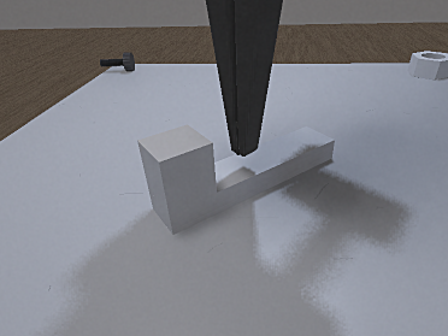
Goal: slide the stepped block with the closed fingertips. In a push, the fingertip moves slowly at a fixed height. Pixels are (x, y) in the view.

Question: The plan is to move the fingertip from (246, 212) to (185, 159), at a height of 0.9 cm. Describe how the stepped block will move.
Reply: It slides, and turns clockwise by about 45° (seen from above).
